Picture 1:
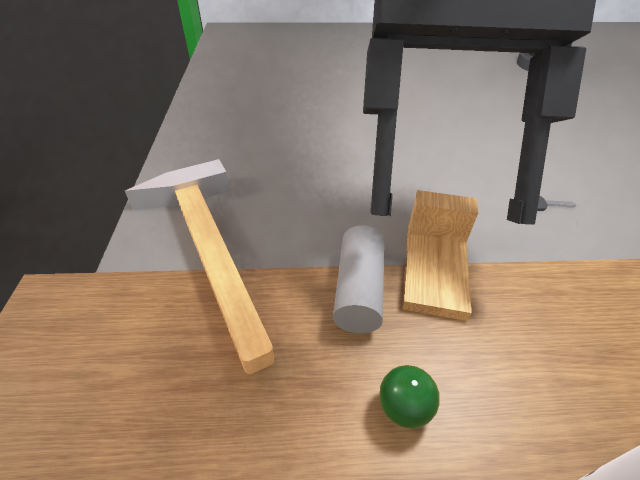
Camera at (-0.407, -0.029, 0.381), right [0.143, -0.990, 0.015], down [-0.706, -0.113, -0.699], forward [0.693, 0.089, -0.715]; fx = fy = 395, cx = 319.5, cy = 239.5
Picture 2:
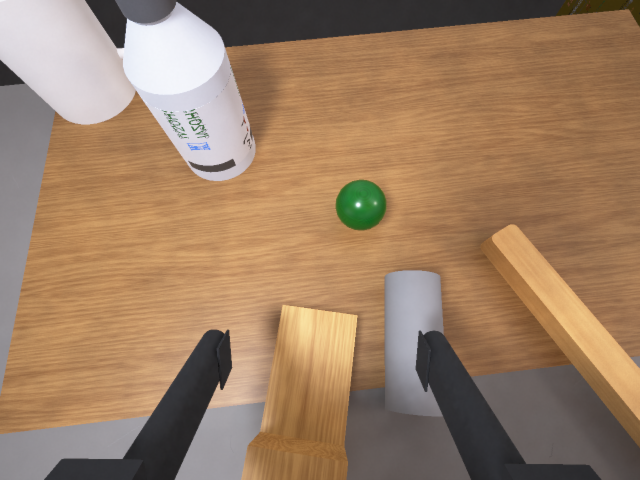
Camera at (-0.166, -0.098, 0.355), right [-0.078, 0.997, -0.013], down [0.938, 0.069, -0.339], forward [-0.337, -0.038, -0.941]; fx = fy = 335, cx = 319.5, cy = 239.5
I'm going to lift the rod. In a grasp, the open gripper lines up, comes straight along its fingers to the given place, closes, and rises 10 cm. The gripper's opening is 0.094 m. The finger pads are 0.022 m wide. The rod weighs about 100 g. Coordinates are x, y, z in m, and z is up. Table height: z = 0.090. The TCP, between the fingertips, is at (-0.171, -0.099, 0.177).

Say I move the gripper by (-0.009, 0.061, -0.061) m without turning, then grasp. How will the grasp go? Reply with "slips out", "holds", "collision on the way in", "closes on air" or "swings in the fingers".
holds

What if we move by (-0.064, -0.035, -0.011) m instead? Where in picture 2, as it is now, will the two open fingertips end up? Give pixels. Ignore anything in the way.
(196, 234) and (351, 234)

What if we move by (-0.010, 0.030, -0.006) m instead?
(293, 334) and (470, 335)

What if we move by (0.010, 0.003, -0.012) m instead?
(239, 370) and (417, 371)

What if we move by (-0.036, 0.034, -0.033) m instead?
(307, 295) and (457, 296)

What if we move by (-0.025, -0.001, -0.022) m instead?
(245, 305) and (404, 305)

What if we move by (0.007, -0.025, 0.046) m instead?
(128, 358) and (380, 360)

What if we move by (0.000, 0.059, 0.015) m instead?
(348, 358) and (555, 359)
